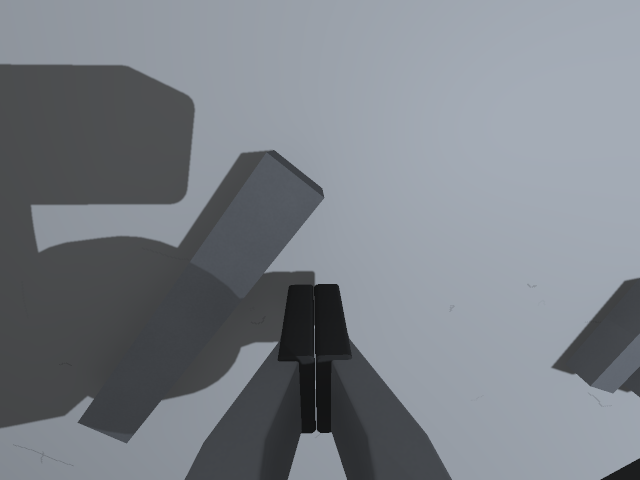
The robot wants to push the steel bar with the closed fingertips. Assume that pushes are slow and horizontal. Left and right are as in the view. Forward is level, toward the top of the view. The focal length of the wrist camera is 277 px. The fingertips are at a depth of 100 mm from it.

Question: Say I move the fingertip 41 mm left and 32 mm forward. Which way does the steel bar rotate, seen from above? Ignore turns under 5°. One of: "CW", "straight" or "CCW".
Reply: CCW

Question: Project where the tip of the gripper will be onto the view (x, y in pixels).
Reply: (185, 233)
